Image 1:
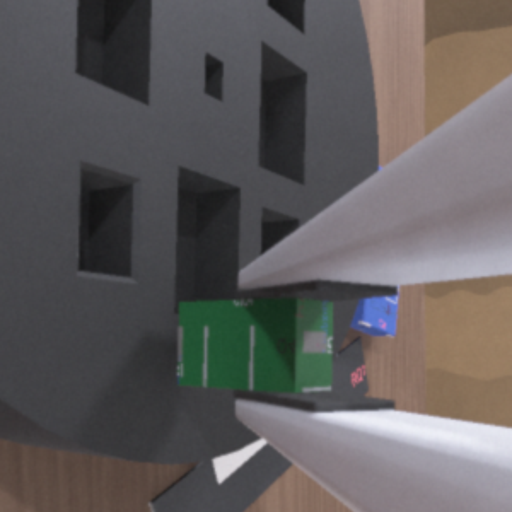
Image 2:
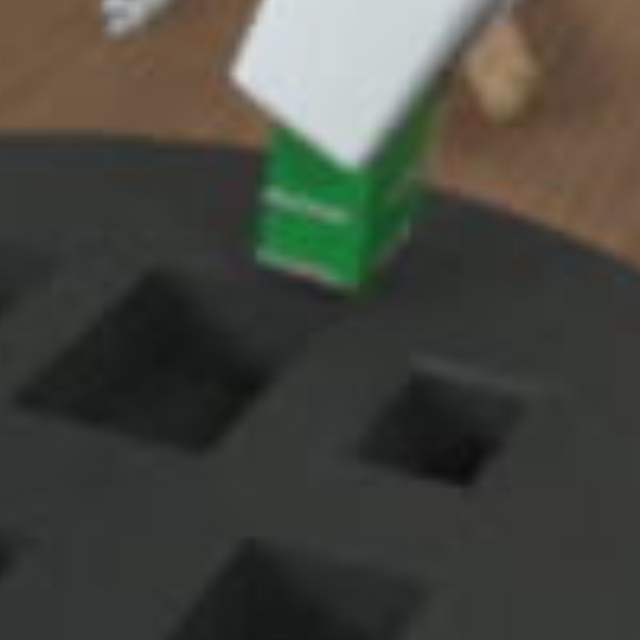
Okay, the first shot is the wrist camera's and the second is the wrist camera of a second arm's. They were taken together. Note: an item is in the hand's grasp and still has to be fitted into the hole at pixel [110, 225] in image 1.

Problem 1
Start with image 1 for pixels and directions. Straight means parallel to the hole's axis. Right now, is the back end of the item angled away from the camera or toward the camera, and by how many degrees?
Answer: Toward the camera, 6 degrees
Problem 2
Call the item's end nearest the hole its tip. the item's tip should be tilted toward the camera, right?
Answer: yes
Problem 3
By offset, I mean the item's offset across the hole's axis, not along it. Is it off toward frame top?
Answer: No
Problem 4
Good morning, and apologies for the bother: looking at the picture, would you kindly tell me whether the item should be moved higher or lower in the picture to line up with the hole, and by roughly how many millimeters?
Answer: Higher, by 23 mm
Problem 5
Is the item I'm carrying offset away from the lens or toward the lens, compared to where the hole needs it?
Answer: It's offset away from the lens.
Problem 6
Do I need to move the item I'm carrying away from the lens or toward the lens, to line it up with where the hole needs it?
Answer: I need to move it toward the lens.
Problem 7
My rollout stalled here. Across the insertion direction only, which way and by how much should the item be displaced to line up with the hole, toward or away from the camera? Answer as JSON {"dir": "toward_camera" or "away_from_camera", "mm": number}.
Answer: {"dir": "toward_camera", "mm": 17}
